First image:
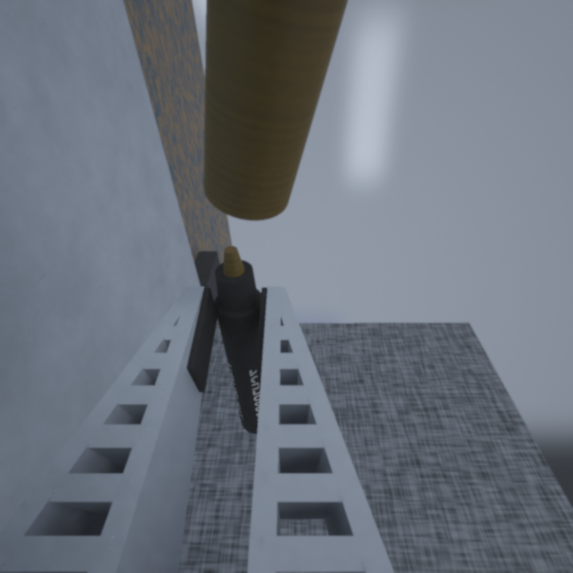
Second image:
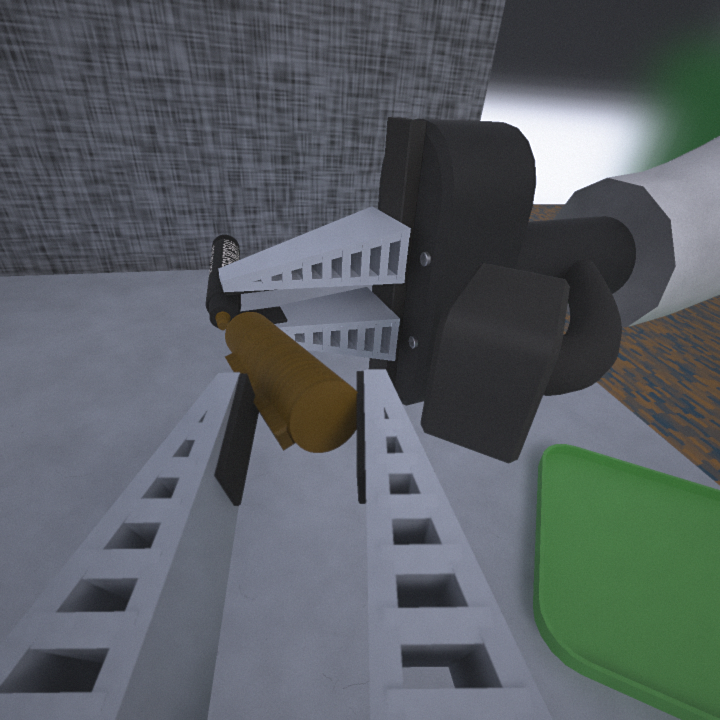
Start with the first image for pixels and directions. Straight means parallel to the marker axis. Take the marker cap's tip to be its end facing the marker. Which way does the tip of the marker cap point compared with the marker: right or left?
Left
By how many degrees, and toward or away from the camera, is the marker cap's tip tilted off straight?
16 degrees, away from the camera.
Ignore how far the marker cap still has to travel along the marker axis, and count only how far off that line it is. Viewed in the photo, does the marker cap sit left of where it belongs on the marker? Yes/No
No
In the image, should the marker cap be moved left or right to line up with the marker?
Left
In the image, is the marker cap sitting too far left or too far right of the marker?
Right
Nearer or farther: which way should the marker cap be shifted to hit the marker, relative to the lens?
Farther
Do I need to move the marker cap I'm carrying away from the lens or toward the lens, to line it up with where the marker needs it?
I need to move it away from the lens.
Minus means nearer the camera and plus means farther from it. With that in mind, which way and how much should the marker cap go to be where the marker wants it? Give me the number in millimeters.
+9 mm
